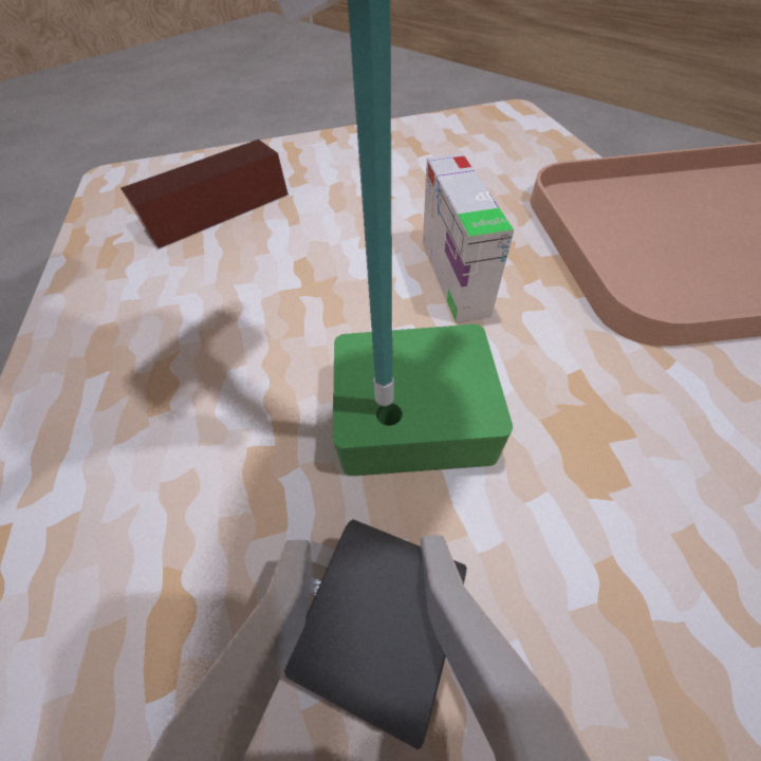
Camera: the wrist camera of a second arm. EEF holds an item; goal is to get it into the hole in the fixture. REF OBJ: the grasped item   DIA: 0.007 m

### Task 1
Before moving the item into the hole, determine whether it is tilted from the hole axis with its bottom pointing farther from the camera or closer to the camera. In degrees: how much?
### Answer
farther, 2°
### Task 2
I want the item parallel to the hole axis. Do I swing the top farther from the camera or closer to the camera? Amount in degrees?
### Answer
farther, 2°
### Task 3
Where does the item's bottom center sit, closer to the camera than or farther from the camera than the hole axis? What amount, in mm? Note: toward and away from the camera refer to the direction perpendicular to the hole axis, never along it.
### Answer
farther, 2.7 mm
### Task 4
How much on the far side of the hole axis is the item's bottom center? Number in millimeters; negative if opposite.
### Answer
2.7
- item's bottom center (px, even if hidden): [384, 399]
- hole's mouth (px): [389, 414]
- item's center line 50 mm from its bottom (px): [380, 305]
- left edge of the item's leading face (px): [377, 399]
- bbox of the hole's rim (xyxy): [375, 402, 402, 425]
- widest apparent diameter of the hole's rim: 26 px
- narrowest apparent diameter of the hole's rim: 23 px
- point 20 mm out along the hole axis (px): [387, 384]
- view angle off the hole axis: 31°
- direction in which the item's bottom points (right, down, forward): [0.03, 0.56, 0.83]
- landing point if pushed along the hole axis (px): [385, 408]
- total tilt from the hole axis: 2°
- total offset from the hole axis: 3.1 mm
